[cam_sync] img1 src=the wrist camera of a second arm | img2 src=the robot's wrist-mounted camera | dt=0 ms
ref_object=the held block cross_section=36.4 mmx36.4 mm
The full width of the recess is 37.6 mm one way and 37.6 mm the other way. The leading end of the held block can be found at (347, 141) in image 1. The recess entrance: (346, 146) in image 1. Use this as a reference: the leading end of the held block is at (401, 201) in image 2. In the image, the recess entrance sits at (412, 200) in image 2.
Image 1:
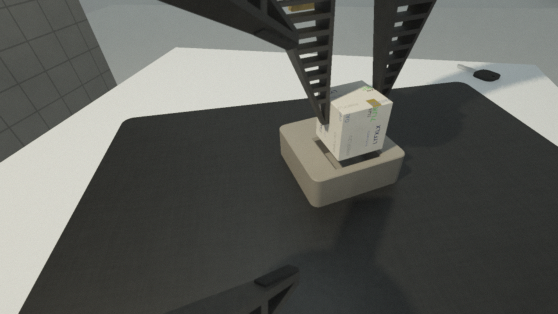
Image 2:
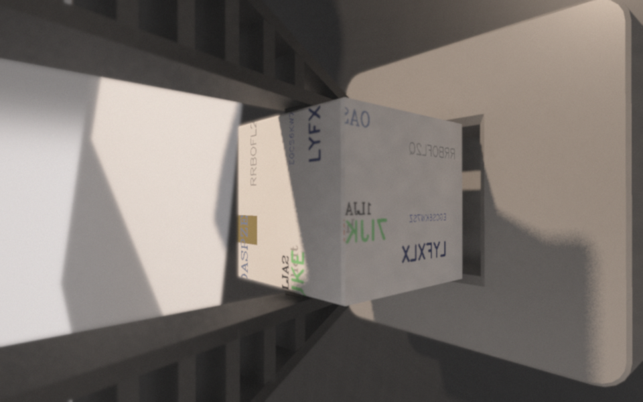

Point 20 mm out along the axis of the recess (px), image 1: (349, 125)
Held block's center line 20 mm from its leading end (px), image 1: (350, 119)
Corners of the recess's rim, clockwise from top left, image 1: (314, 139), (354, 128), (381, 154), (336, 167)
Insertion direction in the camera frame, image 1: [0.05, 0.76, 0.64]
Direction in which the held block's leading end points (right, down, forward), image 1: [0.05, 0.76, 0.65]
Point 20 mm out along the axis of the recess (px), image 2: (363, 200)
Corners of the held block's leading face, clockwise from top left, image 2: (354, 143), (461, 126), (461, 275), (354, 260)
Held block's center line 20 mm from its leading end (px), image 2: (348, 201)
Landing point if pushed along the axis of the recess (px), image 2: (412, 201)
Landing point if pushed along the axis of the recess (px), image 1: (346, 146)
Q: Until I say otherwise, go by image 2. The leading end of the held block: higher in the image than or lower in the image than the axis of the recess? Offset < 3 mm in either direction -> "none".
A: none
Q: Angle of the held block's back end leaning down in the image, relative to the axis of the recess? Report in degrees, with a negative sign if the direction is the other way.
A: 0
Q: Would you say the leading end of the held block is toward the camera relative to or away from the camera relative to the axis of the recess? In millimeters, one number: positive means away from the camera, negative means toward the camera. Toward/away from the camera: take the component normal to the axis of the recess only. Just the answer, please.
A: +0.1
